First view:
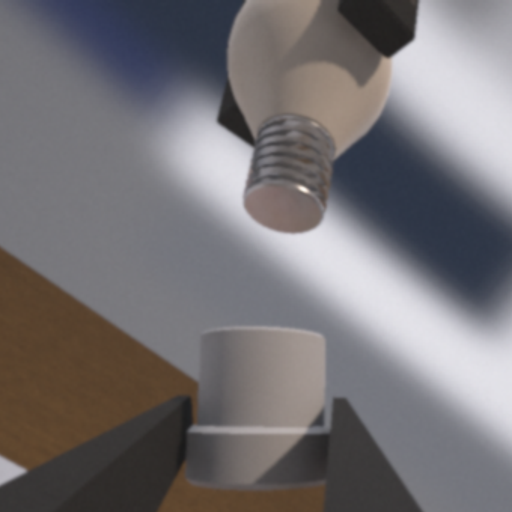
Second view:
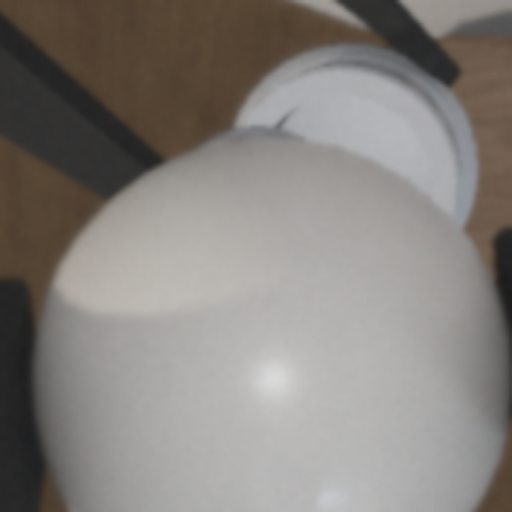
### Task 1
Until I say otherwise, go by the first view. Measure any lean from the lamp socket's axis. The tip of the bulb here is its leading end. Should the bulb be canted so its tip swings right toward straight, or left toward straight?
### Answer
Right
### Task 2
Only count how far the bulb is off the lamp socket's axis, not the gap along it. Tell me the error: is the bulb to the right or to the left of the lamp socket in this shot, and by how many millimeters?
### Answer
To the right, 2.7 millimeters
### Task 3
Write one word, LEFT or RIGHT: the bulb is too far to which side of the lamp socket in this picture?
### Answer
RIGHT
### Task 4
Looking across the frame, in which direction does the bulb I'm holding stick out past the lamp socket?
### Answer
To the right.
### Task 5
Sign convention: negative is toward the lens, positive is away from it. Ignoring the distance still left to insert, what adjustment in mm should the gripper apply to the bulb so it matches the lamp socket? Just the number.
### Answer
4.6
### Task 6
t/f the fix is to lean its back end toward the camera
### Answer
true
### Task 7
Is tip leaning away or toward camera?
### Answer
toward
